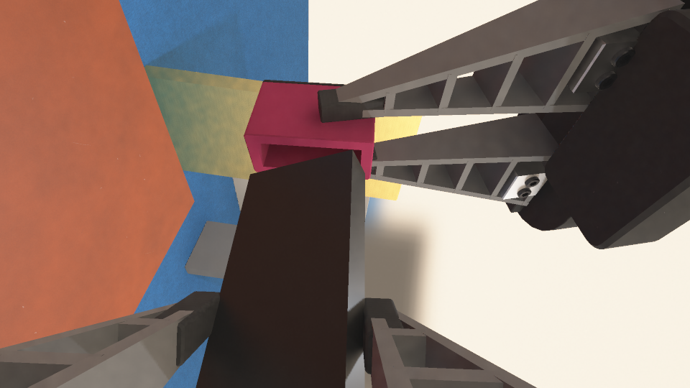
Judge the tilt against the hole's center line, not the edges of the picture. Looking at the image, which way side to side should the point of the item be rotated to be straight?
Right

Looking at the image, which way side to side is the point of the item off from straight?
Left

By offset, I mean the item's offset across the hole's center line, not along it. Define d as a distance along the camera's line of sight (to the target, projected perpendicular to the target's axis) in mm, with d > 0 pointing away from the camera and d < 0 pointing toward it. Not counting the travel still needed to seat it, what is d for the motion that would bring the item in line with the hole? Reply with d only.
7

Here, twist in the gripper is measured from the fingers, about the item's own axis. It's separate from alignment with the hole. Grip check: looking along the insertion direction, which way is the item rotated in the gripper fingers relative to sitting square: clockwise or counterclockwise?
Counterclockwise

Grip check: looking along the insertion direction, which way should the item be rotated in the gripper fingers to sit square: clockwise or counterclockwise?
Clockwise

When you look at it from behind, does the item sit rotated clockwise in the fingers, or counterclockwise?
counterclockwise

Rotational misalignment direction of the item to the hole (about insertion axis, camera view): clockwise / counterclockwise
counterclockwise

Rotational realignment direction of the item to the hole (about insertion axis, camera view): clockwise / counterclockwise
clockwise
